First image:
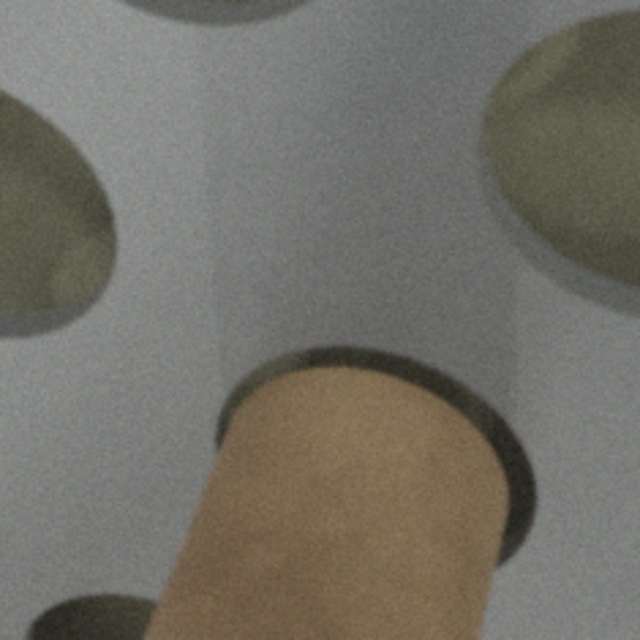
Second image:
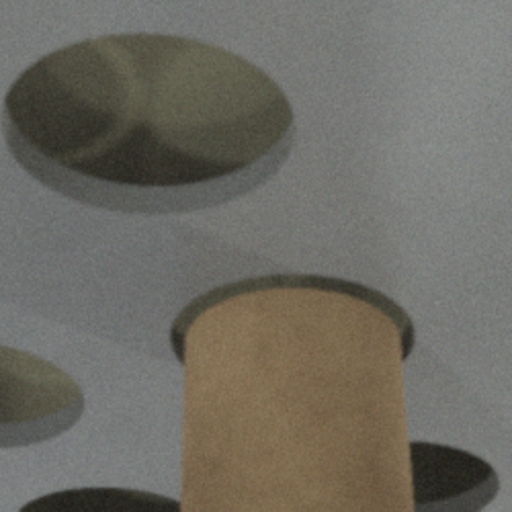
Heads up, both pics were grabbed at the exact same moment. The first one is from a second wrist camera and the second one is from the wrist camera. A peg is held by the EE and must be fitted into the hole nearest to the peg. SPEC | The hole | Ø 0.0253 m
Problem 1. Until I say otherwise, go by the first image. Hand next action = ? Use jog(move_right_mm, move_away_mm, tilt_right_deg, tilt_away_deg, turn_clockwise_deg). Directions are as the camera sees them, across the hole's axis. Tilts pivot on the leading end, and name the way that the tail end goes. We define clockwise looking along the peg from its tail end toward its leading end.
jog(0.5, -0.7, 0, 0, 0)
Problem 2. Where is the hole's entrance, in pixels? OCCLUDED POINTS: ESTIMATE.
(373, 473)
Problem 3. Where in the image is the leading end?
(364, 478)
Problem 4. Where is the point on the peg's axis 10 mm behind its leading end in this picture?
(334, 576)
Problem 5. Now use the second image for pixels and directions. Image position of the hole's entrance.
(291, 339)
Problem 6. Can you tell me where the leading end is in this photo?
(292, 345)
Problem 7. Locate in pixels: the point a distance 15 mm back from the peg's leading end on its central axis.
(295, 483)
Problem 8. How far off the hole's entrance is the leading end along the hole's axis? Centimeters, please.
0.0 cm
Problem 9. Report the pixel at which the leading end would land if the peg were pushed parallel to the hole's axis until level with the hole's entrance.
(292, 344)
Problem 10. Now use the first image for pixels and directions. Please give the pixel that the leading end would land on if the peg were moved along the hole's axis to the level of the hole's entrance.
(364, 477)
